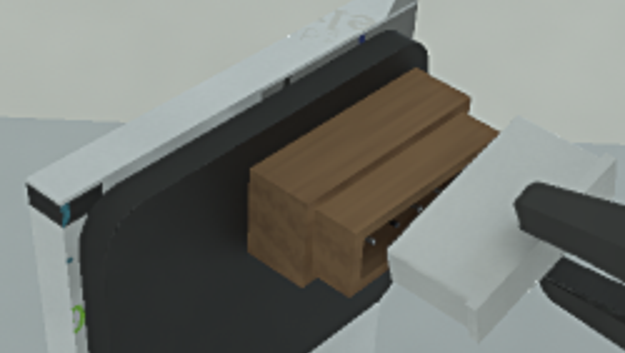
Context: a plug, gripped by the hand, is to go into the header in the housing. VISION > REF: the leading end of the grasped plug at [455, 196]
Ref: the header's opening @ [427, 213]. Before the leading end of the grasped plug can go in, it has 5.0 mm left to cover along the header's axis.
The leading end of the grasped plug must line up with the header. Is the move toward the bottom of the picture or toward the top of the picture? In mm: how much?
4.5 mm down
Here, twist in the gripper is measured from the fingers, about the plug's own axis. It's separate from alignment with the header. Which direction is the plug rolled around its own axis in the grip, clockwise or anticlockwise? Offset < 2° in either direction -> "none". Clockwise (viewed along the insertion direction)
Clockwise
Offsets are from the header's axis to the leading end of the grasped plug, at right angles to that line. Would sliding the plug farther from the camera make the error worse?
No
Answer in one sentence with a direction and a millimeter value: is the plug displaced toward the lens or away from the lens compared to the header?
It is displaced 4.9 mm toward the lens.
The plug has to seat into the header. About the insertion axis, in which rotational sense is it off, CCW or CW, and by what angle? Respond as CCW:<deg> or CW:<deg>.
CCW:17.8
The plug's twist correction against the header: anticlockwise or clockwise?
The twist correction is clockwise.
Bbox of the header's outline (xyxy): [359, 148, 492, 281]
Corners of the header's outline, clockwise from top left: [364, 238], [492, 148], [484, 190], [359, 281]
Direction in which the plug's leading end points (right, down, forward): [-0.74, -0.51, 0.44]
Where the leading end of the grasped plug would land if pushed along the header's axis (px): [430, 182]
